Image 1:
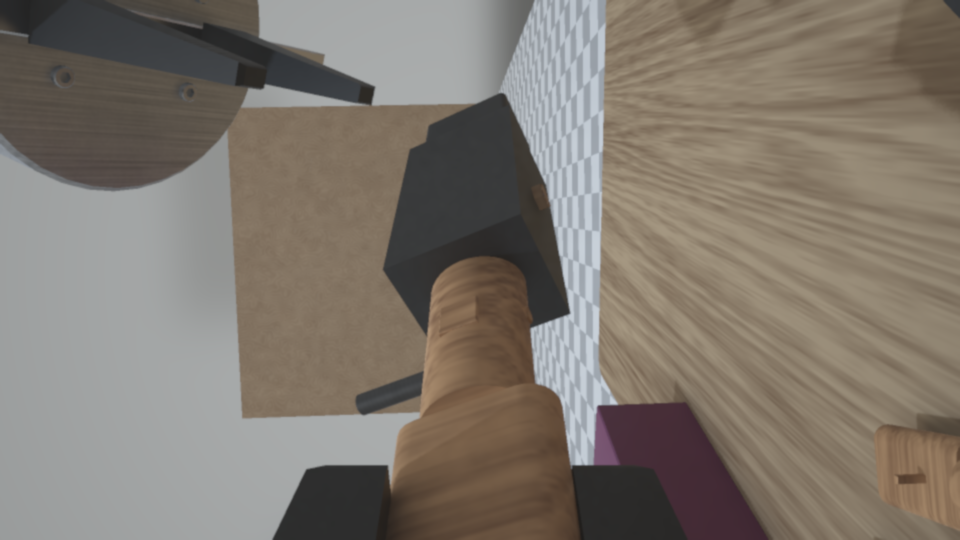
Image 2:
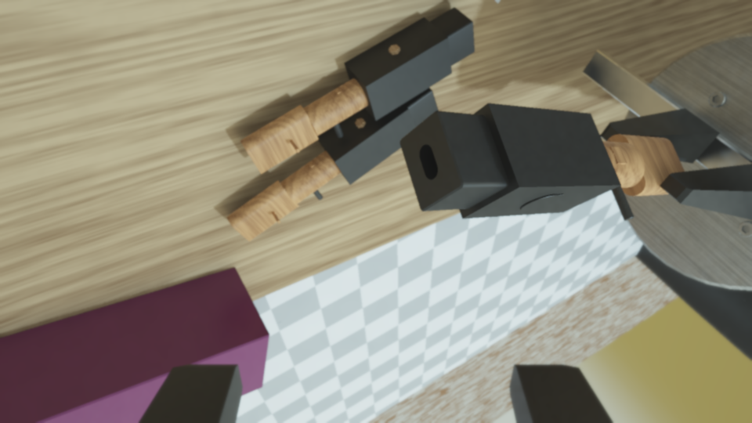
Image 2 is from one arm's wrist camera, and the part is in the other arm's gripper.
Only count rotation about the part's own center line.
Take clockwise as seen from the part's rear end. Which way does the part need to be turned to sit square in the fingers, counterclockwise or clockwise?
Clockwise

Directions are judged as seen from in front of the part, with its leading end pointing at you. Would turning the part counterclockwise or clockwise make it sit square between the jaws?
Counterclockwise

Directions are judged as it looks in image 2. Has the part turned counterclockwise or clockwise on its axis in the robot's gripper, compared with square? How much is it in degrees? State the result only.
25 degrees clockwise
